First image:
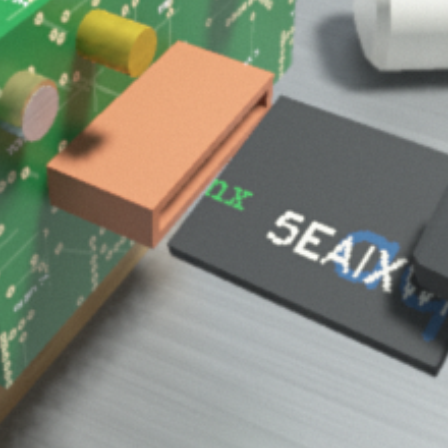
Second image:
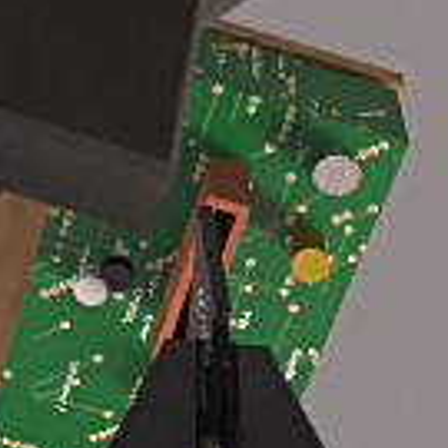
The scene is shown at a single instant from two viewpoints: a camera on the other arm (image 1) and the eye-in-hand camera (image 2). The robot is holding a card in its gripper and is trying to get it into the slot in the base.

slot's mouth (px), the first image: [217, 155]
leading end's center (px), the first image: [227, 170]
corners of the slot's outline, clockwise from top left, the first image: [267, 89], [266, 108], [160, 231], [159, 211]
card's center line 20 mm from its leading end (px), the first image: [382, 233]
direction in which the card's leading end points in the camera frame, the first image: [-0.83, -0.26, 0.49]
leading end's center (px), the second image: [198, 285]
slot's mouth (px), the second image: [199, 286]
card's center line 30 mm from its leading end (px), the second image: [213, 393]
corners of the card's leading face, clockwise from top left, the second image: [197, 205], [212, 205], [199, 361], [185, 361]
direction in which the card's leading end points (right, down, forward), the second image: [-0.02, -0.43, 0.90]
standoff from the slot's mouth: 2 mm
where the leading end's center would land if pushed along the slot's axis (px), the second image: [199, 278]
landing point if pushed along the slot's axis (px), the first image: [212, 164]
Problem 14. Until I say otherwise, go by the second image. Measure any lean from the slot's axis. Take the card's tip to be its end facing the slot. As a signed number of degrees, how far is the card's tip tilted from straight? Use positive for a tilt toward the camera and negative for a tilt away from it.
-4°
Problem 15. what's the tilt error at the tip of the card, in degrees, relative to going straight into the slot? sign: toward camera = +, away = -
-4°
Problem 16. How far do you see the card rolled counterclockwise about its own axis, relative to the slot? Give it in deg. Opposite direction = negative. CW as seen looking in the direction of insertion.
+13
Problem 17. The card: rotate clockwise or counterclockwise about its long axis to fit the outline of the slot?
clockwise
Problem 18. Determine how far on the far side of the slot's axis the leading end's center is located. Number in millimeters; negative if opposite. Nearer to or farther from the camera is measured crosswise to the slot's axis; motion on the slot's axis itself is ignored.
-1
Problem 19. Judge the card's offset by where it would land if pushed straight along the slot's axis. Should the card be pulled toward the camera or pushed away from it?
pushed
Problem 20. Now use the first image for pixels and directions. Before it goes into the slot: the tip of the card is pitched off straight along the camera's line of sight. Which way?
Away from the lens
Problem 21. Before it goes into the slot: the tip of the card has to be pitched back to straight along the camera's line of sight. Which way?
Toward the lens
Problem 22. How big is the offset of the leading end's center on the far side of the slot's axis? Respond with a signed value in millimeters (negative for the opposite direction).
-1
